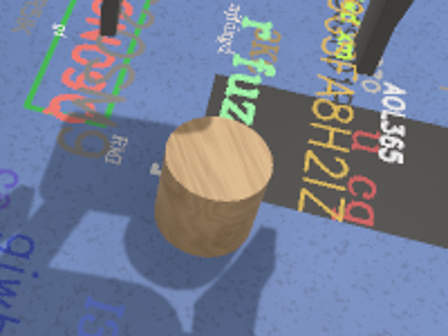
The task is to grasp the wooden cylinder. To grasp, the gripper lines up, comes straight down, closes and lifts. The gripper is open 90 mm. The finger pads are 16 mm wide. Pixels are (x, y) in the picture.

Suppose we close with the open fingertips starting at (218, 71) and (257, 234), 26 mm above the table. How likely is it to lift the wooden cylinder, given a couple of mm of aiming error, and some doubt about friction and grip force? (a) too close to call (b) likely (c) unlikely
b
